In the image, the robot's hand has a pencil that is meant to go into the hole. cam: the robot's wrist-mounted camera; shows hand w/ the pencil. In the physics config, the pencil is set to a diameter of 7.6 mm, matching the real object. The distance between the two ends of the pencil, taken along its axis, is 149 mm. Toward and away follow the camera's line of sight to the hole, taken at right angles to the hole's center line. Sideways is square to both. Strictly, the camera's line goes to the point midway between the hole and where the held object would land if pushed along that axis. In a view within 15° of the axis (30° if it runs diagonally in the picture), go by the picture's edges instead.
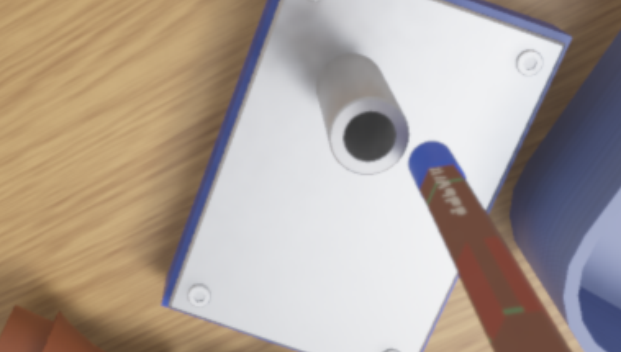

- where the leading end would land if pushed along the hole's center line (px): (427, 155)
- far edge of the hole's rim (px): (380, 159)
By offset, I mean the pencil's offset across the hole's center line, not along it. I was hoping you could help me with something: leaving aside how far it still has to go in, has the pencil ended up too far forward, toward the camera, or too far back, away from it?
back
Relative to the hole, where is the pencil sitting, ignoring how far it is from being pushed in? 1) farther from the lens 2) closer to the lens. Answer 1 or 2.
1
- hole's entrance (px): (369, 136)
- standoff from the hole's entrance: 3.1 mm
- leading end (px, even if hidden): (429, 160)
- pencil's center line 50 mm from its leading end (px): (485, 265)
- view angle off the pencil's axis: 18 deg
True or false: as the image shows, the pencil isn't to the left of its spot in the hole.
True
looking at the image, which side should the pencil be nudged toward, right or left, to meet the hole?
left
